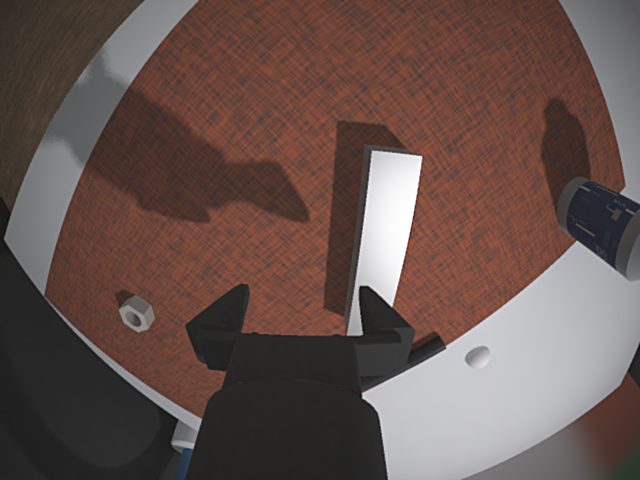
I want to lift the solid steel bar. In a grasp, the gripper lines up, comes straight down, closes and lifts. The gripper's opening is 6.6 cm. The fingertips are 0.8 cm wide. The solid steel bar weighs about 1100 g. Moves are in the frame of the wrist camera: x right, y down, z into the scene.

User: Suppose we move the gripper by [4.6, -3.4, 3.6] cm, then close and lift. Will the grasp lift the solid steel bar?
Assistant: Yes.

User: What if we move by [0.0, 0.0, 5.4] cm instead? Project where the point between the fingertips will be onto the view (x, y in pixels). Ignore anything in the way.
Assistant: [307, 278]

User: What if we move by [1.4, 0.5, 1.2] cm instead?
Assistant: [326, 294]

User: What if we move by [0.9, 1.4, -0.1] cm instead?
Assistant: [319, 314]
